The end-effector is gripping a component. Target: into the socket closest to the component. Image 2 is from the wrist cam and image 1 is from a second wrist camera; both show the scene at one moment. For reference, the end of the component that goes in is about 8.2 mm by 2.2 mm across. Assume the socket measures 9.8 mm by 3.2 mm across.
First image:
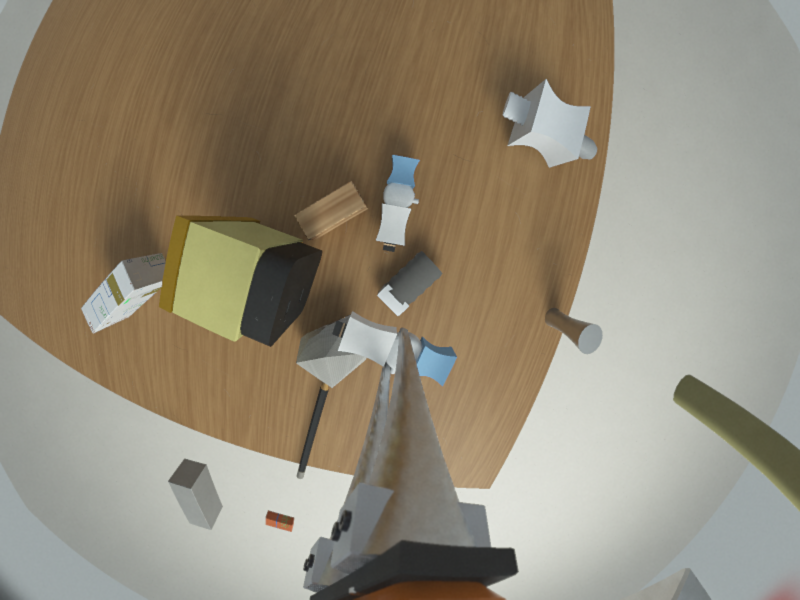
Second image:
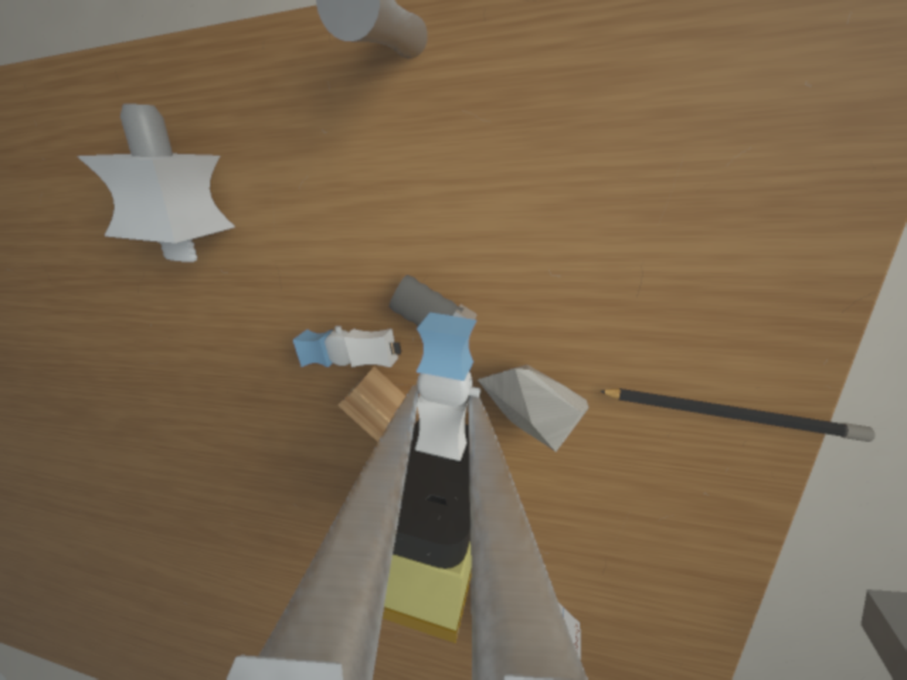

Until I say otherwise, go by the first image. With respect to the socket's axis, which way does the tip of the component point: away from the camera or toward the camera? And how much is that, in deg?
1 deg away
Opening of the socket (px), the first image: (287, 307)
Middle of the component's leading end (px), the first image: (334, 326)
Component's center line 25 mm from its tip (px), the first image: (379, 343)
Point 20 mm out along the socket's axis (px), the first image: (322, 321)
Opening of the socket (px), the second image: (436, 499)
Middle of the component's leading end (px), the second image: (440, 456)
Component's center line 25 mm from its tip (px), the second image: (443, 410)
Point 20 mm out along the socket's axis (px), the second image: (439, 467)
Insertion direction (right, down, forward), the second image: [-0.06, 0.89, 0.44]
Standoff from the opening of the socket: 26.7 mm
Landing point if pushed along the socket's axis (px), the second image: (437, 499)
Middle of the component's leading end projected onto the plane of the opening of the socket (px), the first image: (287, 308)
